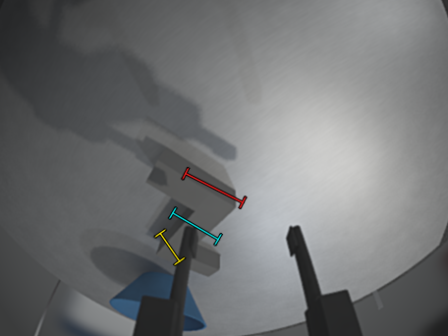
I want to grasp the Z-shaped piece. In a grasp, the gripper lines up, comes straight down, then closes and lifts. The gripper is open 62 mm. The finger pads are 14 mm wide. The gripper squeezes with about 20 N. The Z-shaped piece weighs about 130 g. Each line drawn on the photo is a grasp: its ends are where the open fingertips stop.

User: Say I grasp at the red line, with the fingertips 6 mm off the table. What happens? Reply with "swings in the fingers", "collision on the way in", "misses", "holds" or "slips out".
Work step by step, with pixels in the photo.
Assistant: Open fingertips: (185, 173) and (242, 202)
Way in: a finger hits the Z-shaped piece at (176, 189).
Answer: collision on the way in
